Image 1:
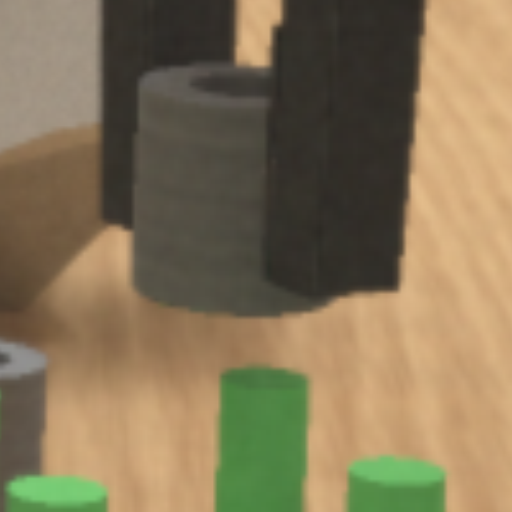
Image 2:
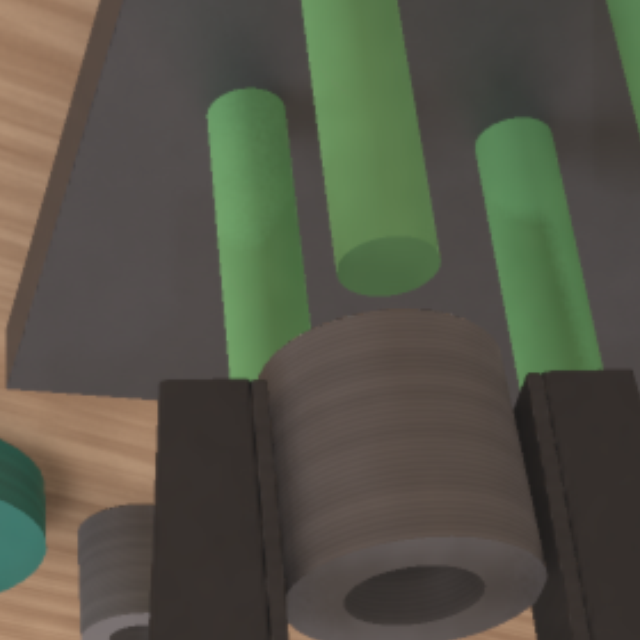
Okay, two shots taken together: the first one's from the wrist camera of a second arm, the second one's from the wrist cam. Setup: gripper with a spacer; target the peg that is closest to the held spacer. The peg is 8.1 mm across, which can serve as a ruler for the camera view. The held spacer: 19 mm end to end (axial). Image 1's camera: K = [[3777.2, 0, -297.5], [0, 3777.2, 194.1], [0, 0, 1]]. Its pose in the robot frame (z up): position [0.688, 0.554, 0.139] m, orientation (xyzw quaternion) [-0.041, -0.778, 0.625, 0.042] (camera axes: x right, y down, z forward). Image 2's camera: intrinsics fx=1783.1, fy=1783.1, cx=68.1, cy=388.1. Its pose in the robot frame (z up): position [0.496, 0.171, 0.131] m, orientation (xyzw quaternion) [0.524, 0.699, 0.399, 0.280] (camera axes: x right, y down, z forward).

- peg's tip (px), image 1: (265,378)
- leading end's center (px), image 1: (234,289)
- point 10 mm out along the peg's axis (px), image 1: (270,271)
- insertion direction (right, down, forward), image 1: [-0.01, 0.98, 0.22]
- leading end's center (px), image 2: (377,375)
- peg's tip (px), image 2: (388,266)
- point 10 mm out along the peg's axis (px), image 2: (404,374)
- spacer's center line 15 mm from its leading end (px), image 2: (406,548)
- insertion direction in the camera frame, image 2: [-0.03, -0.85, 0.52]
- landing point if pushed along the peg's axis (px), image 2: (365,288)
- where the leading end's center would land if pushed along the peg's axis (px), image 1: (230,377)
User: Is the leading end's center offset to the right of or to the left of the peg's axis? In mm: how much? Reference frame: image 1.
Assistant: left, 3.2 mm
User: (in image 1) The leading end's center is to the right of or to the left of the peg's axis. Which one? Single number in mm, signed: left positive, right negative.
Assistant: +3.2
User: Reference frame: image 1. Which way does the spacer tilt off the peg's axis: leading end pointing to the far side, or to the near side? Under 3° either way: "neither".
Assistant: neither
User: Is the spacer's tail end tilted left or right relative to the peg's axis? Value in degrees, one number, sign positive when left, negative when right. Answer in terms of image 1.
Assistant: -1
